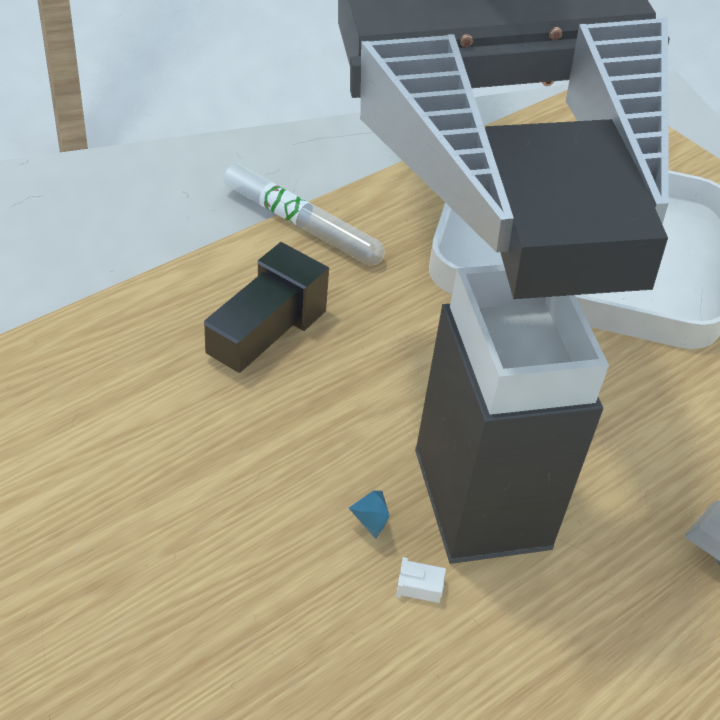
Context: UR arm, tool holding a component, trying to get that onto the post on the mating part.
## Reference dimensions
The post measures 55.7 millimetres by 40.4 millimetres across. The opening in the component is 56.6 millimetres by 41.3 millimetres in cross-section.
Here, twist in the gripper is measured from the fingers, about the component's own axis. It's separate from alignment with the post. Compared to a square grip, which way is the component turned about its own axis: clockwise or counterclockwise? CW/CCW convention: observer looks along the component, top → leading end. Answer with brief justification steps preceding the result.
Across its leading end, its midline runs from (495, 236) to (627, 227)
Square in the fingers, that would run from (496, 238) to (626, 225)
So it's rolled about 3° clockwise
So: Clockwise

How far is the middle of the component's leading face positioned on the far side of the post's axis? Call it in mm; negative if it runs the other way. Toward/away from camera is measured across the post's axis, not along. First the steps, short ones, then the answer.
Leading end at (561, 231), post at (530, 315)
Gap along the axis ≈ 37.9 mm
Pushed straight on, it lands at (539, 311)
Its miss has a component of 5.8 px to the far side
Scale that way ≈ 1.85 px/mm
Offset = 5.8 / 1.85 = 3.1 mm
So: 3.1

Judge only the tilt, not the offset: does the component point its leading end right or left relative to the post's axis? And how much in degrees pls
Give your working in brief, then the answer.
Leading end at (561, 231)
20 mm back along its center line: (570, 185)
If it were straight, that would be at (574, 184)
The difference has a component of 3.3 px left
At about 3.09 px/mm, that's 3.3 / 3.09 = 1.1 mm
Its top leans asin(1.1 / 20) = 3° that way, so its leading end points right
So: 3° right

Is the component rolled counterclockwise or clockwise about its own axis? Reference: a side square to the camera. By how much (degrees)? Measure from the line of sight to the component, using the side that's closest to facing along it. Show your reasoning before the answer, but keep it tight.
Across its leading end, its midline runs from (495, 236) to (627, 227)
Square to the camera, that would run from (495, 220) to (629, 243)
So it's rolled about 20° counterclockwise
So: 20° counterclockwise

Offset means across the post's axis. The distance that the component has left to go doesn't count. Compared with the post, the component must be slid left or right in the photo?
Left

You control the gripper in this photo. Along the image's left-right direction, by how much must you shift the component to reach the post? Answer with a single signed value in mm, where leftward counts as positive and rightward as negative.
+3.0 mm

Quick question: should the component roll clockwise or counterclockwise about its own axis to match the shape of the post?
Counterclockwise

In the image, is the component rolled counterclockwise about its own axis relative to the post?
No

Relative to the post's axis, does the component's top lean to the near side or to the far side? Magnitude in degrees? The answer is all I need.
3° to the near side

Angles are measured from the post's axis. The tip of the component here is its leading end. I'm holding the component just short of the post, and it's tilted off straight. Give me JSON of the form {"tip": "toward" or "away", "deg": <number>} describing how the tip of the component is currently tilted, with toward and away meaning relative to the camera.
{"tip": "away", "deg": 3}

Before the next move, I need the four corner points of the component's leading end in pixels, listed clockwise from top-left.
(479, 178), (604, 171), (652, 290), (513, 300)

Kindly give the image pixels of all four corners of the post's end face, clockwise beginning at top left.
(457, 268), (557, 260), (608, 365), (499, 376)

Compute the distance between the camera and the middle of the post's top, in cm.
40.5 cm

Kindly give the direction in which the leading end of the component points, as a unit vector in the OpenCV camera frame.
[-0.01, 0.67, 0.75]

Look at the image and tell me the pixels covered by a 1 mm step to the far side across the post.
1.9

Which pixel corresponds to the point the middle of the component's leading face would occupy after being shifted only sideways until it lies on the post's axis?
(551, 235)
